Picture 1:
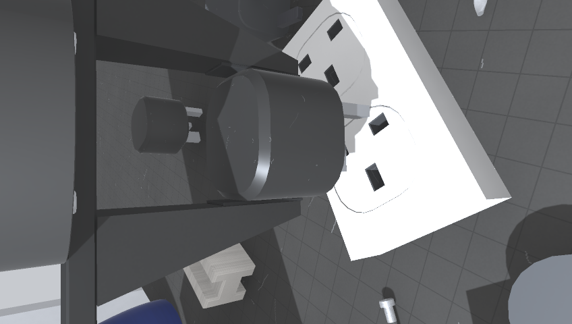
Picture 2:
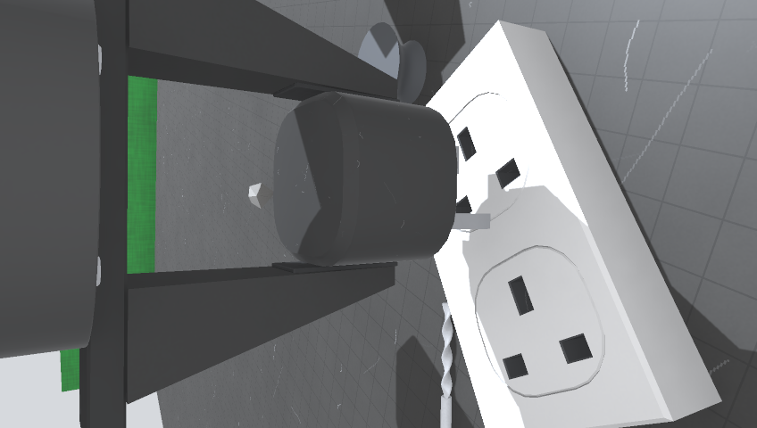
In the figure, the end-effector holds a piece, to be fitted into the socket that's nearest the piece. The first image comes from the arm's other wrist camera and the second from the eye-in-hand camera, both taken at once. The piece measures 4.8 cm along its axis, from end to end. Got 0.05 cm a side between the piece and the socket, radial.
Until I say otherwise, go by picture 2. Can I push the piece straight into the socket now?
Not yet. Swing the piece's back end 4.3° away from the camera, pivoting on its tip. Twist it 27.3° counterclockwise, as seen from its back end. Shift the piece 6.7 mm up in the image and 3.8 mm away from the camera. Then push it straight in.

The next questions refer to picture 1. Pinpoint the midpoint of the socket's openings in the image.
(367, 160)

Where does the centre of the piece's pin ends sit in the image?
(343, 141)

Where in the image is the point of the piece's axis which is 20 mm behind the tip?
(301, 139)

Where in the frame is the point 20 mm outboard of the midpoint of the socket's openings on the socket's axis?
(331, 158)

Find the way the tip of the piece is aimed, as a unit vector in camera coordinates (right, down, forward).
[0.82, 0.00, 0.57]

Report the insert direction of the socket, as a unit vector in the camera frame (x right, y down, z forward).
[0.78, 0.03, 0.63]

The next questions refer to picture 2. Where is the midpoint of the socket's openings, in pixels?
(473, 164)

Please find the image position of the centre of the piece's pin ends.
(454, 186)

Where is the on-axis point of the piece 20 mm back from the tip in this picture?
(399, 184)

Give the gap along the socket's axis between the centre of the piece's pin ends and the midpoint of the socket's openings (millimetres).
10.0

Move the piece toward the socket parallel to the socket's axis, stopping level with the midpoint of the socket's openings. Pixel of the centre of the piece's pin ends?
(481, 187)

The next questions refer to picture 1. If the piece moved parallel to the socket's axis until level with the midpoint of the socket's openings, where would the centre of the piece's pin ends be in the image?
(360, 143)

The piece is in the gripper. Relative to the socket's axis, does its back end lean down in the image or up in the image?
Down

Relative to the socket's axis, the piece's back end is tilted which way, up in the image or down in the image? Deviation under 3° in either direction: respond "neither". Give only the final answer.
neither
